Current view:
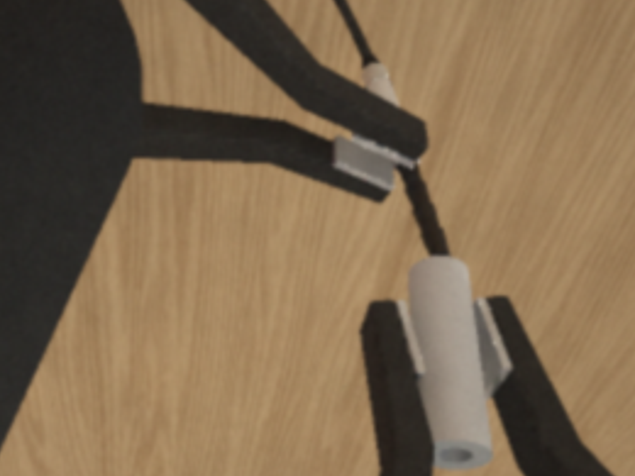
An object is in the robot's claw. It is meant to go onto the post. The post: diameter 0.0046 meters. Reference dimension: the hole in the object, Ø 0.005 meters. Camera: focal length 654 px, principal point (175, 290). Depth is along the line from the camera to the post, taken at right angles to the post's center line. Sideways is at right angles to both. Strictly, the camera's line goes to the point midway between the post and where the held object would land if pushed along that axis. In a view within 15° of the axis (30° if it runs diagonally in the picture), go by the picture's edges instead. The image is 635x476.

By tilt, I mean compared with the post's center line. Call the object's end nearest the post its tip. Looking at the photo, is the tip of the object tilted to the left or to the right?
To the right.

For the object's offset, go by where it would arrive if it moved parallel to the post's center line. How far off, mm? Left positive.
1.5 mm

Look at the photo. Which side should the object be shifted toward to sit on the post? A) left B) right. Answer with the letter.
B

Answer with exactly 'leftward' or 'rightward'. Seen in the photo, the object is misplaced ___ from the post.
leftward

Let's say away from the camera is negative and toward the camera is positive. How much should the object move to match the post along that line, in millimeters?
-2.8 mm

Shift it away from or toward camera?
Away
